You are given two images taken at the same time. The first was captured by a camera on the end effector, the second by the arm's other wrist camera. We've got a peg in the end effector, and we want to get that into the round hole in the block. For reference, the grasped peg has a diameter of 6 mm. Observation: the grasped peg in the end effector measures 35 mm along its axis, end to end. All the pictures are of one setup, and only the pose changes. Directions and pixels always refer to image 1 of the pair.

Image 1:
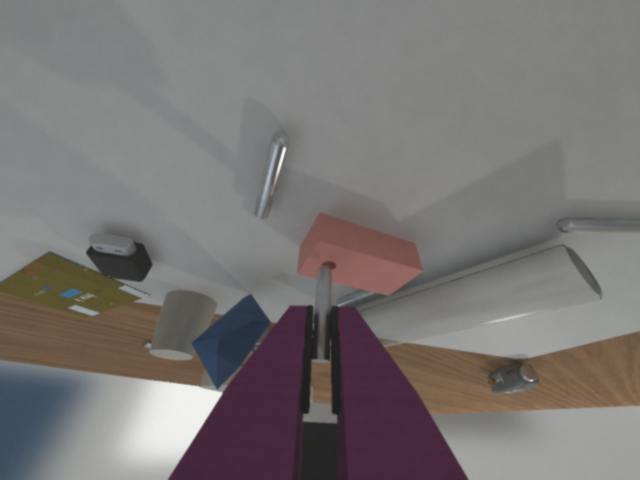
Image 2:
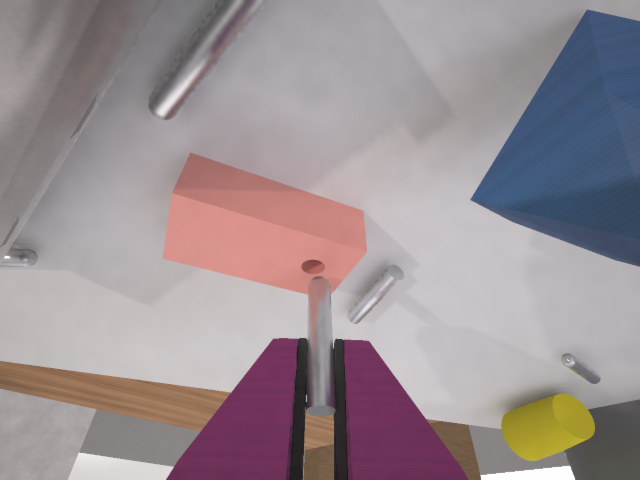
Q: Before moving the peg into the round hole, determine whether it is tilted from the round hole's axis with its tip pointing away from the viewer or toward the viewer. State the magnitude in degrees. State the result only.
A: toward, 4°
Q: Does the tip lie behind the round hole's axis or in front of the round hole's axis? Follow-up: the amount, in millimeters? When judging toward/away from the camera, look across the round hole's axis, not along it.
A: in front, 2.6 mm
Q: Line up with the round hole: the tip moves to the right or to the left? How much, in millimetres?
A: right, 1.7 mm
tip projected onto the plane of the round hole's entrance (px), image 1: (324, 262)

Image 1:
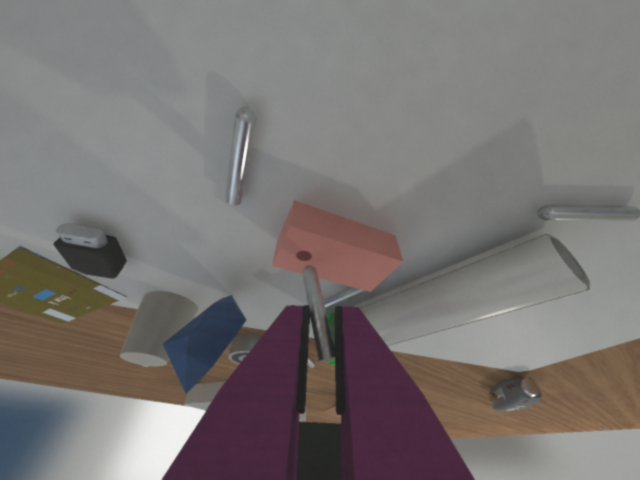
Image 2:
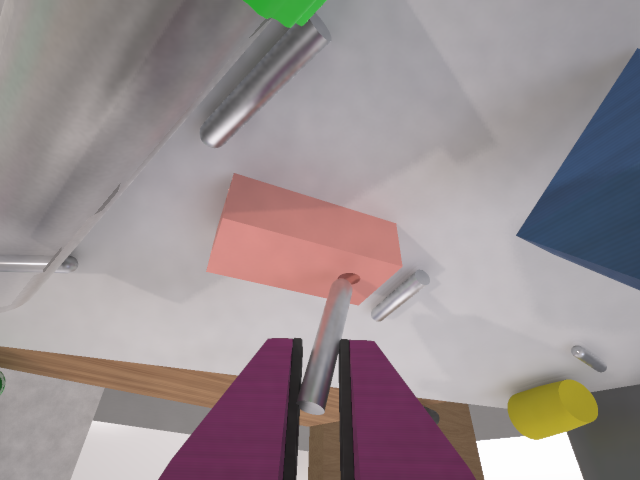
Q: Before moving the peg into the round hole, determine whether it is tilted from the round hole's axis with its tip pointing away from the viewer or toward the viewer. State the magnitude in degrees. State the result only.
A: toward, 8°
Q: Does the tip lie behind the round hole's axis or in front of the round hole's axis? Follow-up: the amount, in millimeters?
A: behind, 3.0 mm
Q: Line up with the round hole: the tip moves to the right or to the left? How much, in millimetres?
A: left, 2.1 mm
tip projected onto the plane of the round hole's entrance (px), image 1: (308, 261)

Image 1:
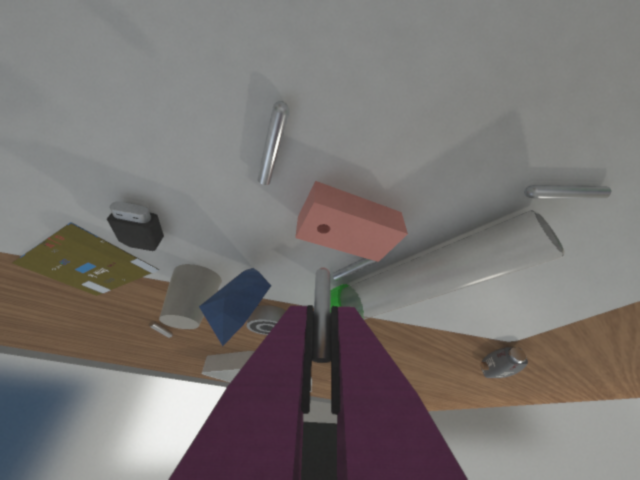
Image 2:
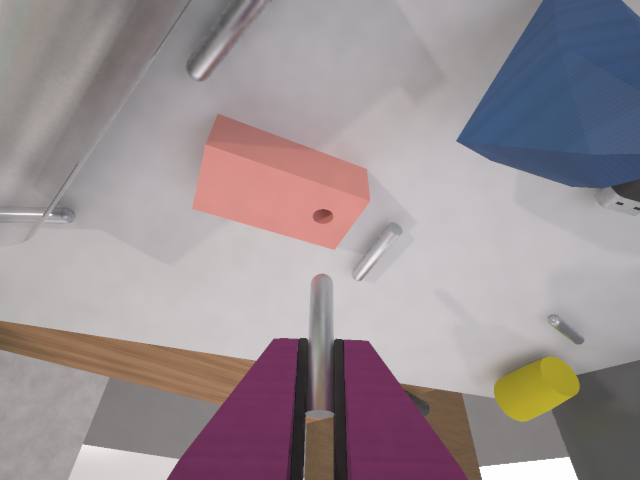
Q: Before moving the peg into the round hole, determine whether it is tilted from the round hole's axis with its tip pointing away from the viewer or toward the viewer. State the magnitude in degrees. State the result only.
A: 0°
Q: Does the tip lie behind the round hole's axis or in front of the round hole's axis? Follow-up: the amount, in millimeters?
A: 0.0 mm
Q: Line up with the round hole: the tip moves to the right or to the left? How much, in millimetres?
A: 0.0 mm
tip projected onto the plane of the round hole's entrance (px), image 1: (323, 228)

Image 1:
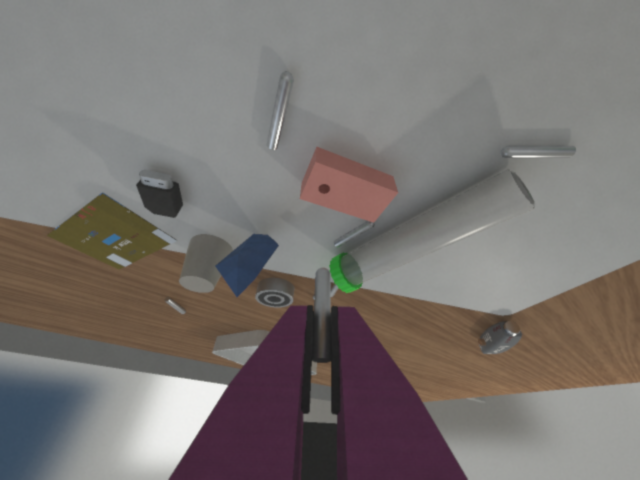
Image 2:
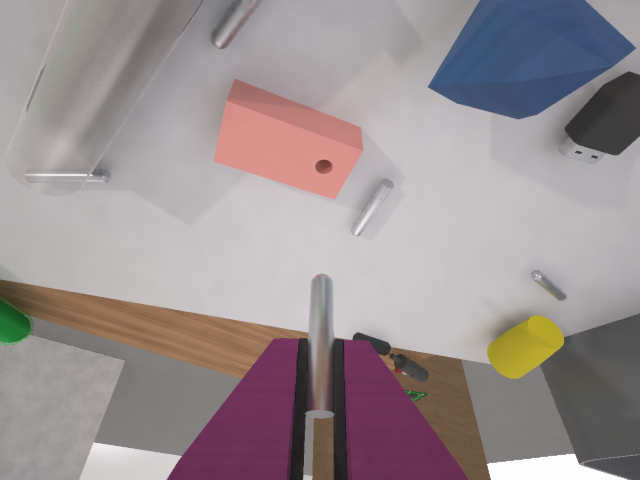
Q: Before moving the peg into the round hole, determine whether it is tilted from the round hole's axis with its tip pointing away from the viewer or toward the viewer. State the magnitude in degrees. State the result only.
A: 0°
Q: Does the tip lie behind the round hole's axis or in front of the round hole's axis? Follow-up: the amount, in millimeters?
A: behind, 2.1 mm
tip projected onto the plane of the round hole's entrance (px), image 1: (324, 192)

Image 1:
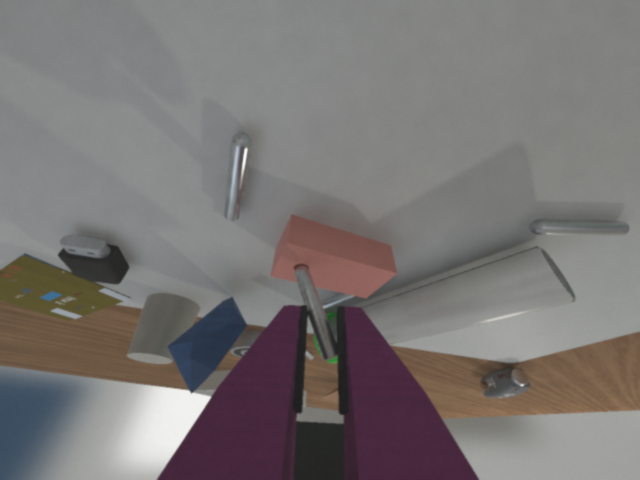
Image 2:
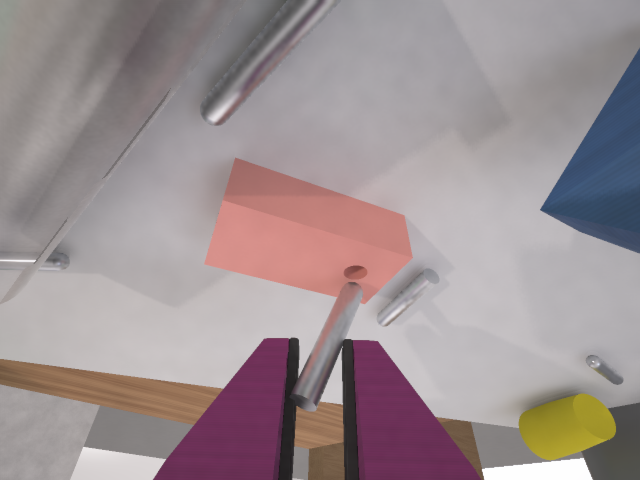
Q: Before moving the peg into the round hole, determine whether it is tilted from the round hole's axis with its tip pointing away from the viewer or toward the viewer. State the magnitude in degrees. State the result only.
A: toward, 6°
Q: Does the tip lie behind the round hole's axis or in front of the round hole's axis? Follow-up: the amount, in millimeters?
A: in front, 3.3 mm
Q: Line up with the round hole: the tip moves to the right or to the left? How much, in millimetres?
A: right, 0.5 mm
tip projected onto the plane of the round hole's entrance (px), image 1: (300, 263)

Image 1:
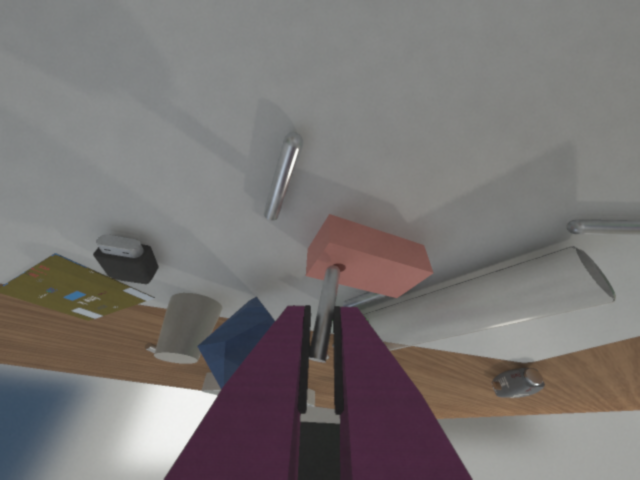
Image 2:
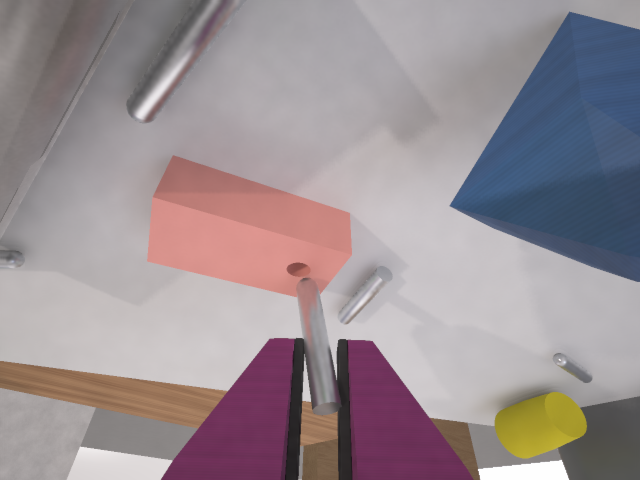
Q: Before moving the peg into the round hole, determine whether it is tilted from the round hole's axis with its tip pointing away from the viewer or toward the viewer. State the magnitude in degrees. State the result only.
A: toward, 6°
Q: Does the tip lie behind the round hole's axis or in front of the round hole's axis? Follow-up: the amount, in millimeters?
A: in front, 3.1 mm
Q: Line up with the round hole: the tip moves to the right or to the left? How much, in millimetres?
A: right, 1.8 mm
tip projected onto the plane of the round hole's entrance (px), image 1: (333, 263)
